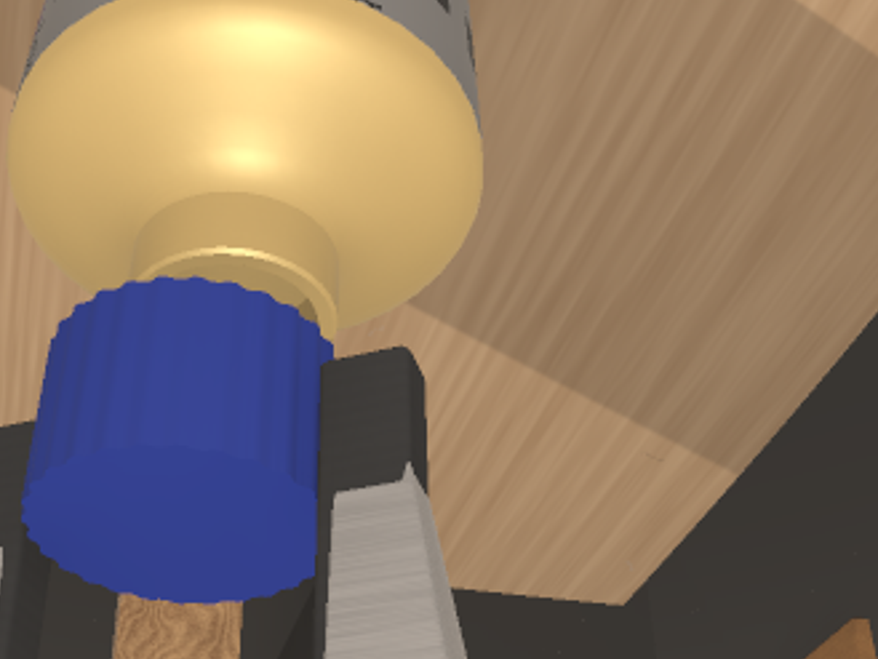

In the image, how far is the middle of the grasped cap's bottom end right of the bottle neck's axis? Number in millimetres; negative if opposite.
-3.9
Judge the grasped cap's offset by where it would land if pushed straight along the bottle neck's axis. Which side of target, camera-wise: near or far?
Near.
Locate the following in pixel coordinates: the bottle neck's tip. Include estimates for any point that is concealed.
(230, 322)
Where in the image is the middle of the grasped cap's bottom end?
(194, 372)
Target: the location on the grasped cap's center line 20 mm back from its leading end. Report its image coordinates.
(180, 518)
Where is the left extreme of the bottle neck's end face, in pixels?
(128, 313)
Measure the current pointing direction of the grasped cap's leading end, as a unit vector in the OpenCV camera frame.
[0.00, -0.76, 0.64]
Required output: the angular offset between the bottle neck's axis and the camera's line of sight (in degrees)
51°
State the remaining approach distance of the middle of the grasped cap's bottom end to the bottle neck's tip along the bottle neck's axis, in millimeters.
12.1 mm
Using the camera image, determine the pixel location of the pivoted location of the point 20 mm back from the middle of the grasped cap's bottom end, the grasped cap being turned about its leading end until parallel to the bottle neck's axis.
(180, 518)
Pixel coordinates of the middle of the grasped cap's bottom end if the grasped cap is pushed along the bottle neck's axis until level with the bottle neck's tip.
(202, 294)
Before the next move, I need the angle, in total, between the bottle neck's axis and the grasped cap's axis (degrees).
0°
